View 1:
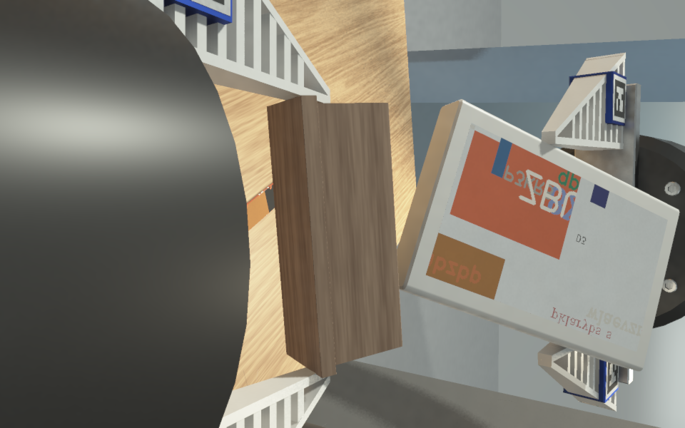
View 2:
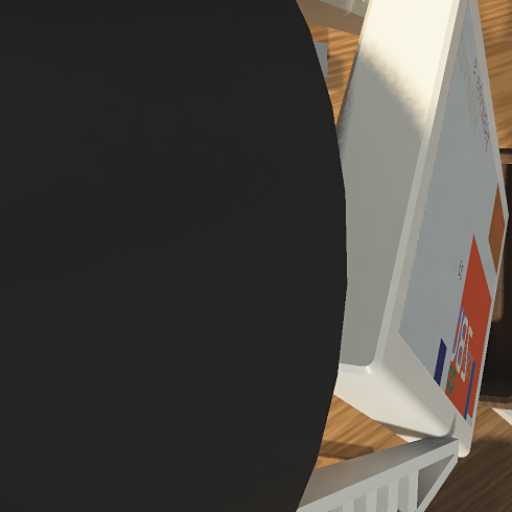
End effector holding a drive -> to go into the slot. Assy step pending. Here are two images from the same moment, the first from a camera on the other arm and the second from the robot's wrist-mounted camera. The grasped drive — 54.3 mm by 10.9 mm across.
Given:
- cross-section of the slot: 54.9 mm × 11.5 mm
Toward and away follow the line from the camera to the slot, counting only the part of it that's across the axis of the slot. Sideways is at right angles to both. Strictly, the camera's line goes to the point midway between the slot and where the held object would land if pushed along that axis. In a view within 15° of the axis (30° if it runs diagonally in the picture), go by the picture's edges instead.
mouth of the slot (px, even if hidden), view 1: (377, 224)
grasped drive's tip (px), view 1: (423, 191)
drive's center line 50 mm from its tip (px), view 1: (559, 250)
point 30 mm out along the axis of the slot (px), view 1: (465, 212)
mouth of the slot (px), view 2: (491, 281)
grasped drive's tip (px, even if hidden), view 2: (465, 323)
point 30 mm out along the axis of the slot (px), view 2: (449, 301)
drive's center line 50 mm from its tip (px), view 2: (432, 244)
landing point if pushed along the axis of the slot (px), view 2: (486, 310)
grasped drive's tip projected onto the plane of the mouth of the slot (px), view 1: (373, 197)
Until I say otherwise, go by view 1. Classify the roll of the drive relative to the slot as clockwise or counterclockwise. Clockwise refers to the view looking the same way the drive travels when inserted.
clockwise
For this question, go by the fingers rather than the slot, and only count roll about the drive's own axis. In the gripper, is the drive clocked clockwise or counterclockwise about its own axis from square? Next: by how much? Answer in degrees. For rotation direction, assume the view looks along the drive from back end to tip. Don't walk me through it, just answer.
clockwise, 5.1 deg
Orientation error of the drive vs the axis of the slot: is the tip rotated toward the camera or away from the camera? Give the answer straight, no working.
away
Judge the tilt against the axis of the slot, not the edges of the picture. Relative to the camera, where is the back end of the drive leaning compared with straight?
Toward the camera
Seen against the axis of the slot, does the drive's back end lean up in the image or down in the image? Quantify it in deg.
down, 26.4 deg
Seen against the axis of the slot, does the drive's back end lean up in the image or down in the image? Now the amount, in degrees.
down, 26.4 deg
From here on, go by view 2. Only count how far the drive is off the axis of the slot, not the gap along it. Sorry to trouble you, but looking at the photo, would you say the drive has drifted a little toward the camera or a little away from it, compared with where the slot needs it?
away
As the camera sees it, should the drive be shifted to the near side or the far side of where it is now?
the near side
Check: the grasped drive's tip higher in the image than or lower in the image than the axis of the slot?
lower
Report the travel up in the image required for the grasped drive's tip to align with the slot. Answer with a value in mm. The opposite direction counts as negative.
5.6
